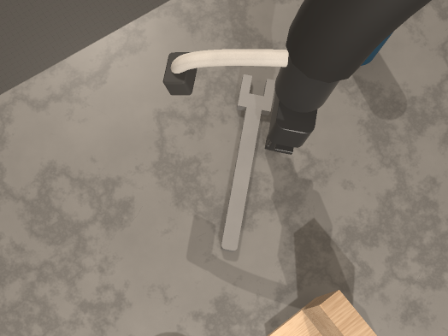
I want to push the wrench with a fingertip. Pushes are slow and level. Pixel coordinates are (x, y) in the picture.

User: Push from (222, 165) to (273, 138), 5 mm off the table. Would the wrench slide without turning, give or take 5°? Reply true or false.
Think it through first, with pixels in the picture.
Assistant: In the picture, it goes mostly right.
The center of mass is at (245, 154).
The push's line passes through the center of mass.
Pushing right, through the center of mass, slides it with almost no turn.
Answer: true
